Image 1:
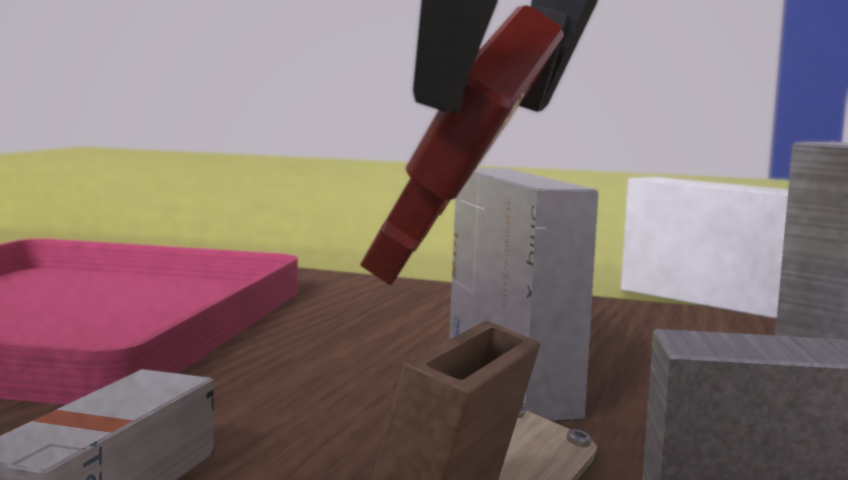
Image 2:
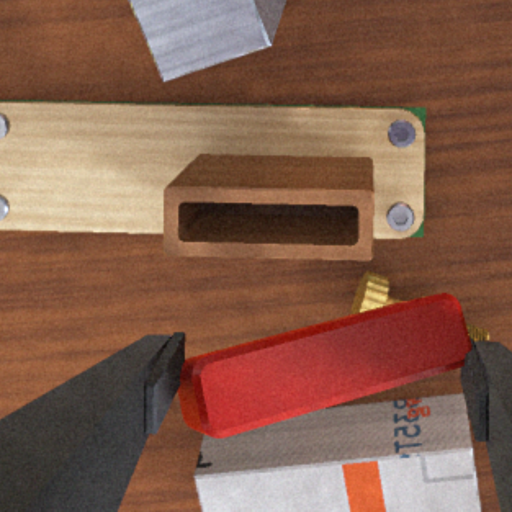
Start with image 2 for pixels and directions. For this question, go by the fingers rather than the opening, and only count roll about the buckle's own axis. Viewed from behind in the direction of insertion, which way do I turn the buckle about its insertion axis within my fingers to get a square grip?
Clockwise
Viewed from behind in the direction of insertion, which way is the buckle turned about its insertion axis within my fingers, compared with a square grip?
Anticlockwise
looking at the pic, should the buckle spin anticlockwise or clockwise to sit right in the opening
clockwise
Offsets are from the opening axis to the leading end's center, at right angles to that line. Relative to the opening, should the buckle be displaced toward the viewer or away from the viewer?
Toward the viewer
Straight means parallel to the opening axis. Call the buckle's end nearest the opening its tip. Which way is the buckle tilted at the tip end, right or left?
Left
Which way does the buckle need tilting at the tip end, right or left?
Right
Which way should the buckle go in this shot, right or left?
It should go left.
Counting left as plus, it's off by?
-8.8 mm
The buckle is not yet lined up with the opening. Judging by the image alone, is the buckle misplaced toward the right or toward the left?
Toward the right
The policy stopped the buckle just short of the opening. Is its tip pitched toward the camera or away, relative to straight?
Its tip is pitched away from the camera.
